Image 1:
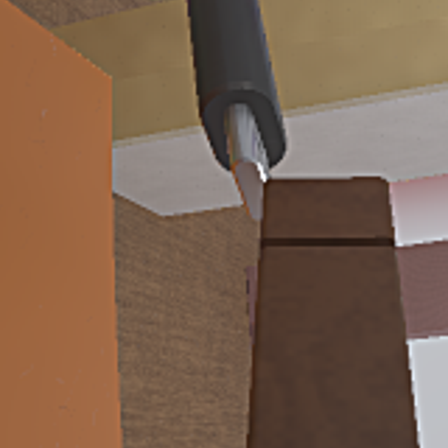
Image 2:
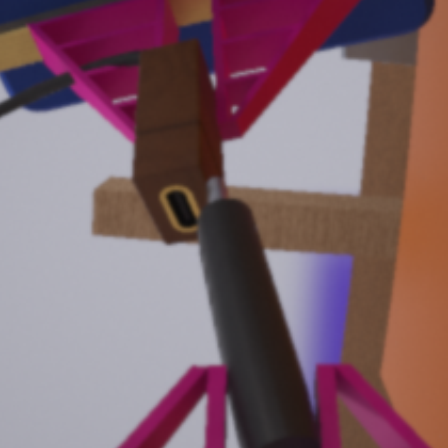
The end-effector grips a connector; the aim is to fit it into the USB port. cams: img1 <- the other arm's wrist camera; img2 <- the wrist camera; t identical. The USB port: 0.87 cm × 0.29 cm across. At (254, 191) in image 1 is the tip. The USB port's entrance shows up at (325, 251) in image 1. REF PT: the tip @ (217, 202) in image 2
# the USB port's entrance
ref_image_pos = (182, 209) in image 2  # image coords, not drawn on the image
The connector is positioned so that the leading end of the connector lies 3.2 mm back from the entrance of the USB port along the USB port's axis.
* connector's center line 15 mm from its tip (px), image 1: (235, 76)
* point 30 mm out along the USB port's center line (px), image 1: (320, 79)
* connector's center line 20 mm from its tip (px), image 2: (243, 306)
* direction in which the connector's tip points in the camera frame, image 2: [-0.16, -0.51, 0.85]
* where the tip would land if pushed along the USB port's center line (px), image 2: (216, 184)
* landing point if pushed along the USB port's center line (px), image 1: (252, 214)
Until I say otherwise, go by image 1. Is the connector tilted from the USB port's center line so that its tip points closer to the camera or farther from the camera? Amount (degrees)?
12° farther
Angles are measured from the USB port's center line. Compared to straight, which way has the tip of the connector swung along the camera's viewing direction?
Away from the camera
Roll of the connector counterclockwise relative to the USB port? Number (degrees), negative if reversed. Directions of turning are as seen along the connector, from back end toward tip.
-12
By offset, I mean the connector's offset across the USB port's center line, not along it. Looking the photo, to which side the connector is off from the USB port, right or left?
Left
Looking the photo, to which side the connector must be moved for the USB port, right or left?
Right
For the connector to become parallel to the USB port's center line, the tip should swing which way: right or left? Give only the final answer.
left
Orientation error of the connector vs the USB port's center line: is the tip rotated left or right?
right
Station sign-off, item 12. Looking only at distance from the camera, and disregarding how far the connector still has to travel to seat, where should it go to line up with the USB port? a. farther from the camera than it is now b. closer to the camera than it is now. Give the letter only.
a
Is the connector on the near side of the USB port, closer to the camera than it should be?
Yes
